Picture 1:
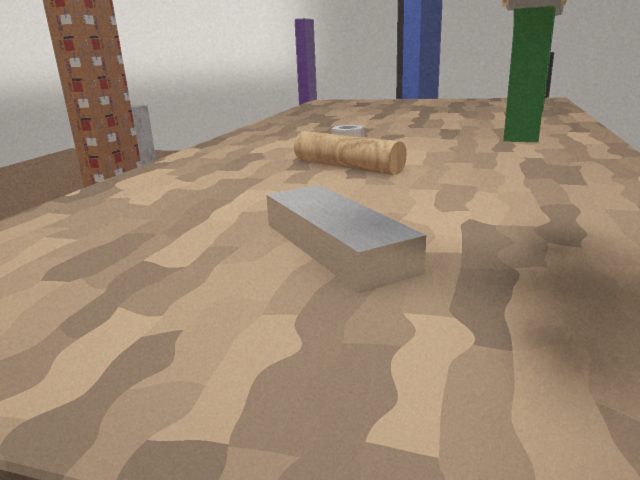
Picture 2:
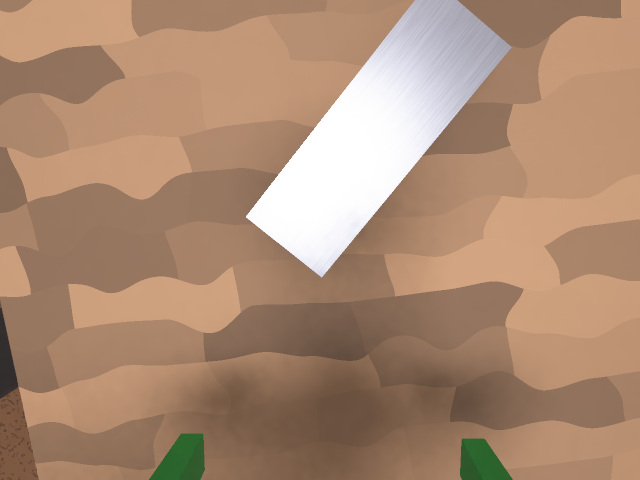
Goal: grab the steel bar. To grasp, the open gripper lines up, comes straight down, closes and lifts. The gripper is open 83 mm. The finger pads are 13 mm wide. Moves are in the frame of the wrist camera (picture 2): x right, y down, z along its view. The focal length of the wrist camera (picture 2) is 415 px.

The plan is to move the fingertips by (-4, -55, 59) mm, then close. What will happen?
It slips out as the fingers close.

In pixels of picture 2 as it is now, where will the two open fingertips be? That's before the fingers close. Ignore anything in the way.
(231, 271) and (409, 272)
